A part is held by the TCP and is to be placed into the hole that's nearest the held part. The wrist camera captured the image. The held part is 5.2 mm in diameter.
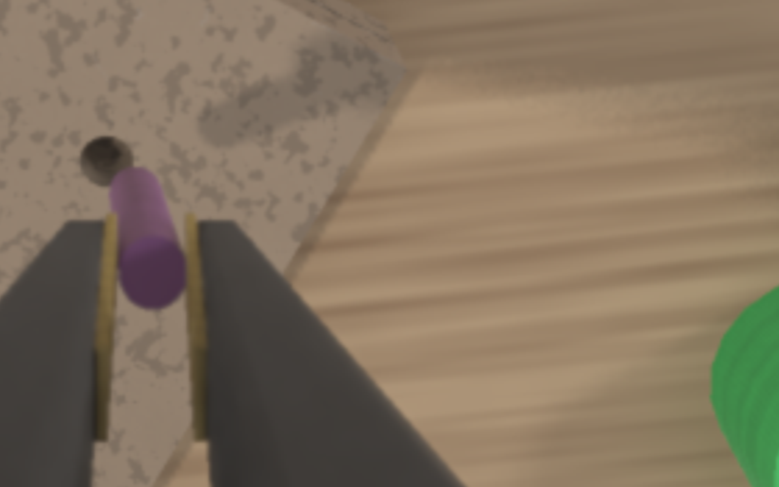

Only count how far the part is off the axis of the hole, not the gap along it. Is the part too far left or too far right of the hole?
right
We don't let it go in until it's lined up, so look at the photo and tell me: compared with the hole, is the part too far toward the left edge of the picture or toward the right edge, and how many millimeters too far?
Toward the right edge, 3.1 mm
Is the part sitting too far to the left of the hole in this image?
No
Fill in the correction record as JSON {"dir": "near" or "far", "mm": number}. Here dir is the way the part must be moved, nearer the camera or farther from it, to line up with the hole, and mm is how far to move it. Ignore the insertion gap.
{"dir": "far", "mm": 5.6}
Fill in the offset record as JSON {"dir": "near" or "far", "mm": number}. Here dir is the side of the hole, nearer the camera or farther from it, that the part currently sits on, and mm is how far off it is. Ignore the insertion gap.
{"dir": "near", "mm": 5.6}
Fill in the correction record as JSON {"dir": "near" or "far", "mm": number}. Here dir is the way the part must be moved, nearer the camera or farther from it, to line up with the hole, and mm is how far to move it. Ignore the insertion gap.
{"dir": "far", "mm": 5.6}
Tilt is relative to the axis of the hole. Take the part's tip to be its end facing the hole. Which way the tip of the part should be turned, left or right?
It should be turned to the right.
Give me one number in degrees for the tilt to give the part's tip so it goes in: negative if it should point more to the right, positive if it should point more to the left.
-2°
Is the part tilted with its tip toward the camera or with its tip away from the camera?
It's tilted 19° with its tip away from the camera.
